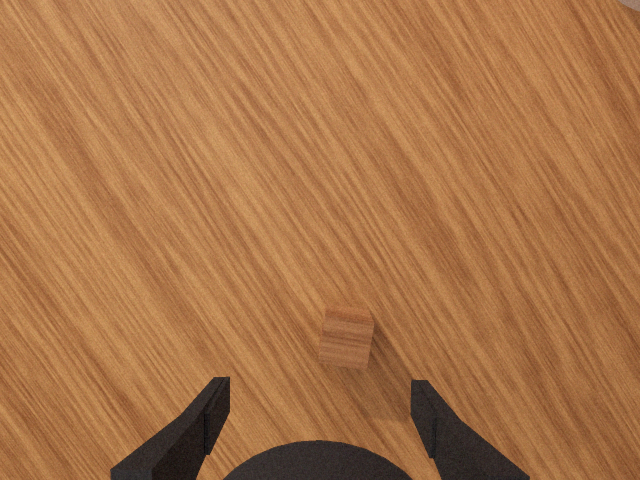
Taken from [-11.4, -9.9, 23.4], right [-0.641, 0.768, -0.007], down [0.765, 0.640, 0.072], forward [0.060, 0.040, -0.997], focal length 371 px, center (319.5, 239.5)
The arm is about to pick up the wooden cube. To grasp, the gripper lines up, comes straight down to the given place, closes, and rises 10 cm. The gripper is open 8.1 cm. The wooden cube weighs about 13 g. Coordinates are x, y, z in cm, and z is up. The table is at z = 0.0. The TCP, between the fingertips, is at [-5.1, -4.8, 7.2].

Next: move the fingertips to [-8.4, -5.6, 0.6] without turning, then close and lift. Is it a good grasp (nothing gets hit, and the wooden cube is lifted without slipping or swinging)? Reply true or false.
false

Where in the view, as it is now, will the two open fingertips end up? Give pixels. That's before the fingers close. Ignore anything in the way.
[280, 293] and [410, 295]
